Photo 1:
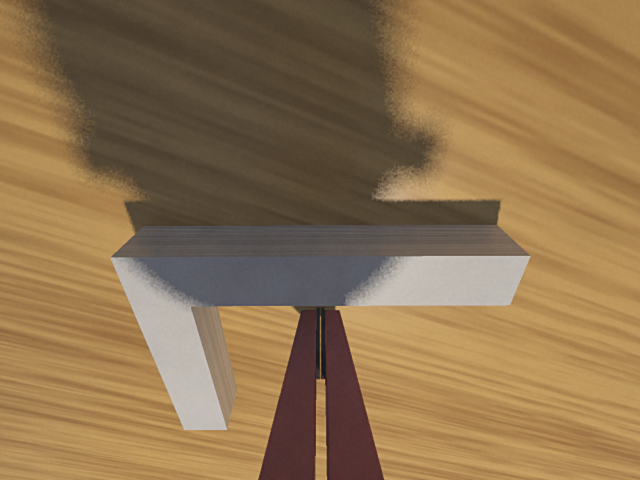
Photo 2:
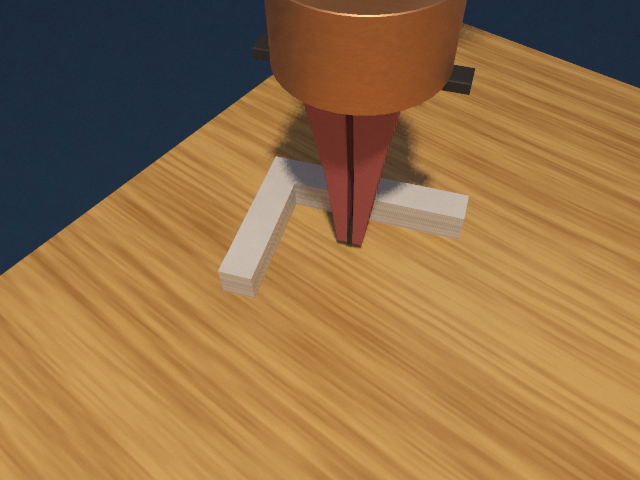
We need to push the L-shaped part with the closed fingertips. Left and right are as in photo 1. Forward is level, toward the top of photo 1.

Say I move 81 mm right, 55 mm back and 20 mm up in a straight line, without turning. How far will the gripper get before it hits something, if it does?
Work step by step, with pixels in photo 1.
Path of the gripper's tip: [320, 320] to [499, 442]
Height above the table: 7 mm to 27 mm
Nothing is in the way.
Answer: All the way
